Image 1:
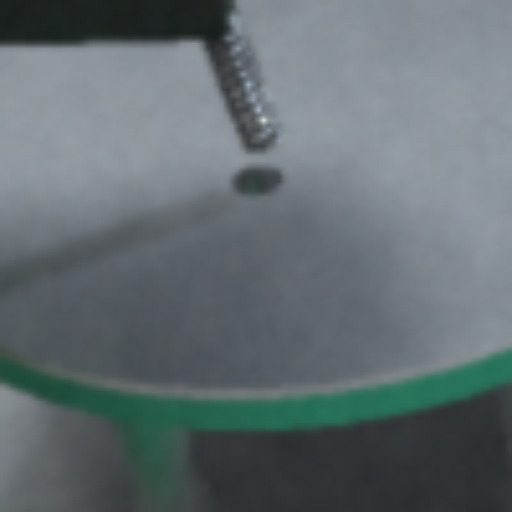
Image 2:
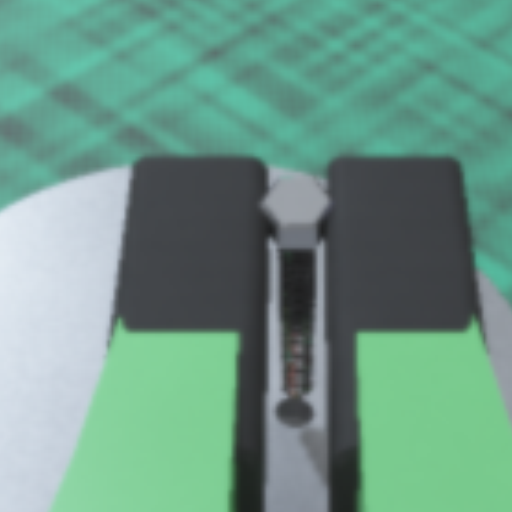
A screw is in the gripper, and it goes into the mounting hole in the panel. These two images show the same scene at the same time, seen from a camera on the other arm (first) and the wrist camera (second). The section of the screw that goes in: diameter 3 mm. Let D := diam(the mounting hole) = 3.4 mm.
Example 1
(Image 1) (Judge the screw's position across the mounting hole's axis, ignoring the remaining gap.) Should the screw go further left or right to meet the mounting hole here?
left
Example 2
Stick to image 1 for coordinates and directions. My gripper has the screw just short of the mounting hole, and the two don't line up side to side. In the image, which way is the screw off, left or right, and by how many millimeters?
Right, 1 mm
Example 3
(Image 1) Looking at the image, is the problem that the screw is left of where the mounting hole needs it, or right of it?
It's right of it.
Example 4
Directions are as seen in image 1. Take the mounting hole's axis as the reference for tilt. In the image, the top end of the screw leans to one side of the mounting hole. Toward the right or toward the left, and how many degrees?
Toward the left, 9.9°
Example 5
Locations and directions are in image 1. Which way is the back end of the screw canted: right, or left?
It's canted left.
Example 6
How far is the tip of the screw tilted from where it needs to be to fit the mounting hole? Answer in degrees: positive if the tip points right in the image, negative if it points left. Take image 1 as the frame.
+9.9°
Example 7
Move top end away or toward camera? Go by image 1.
toward
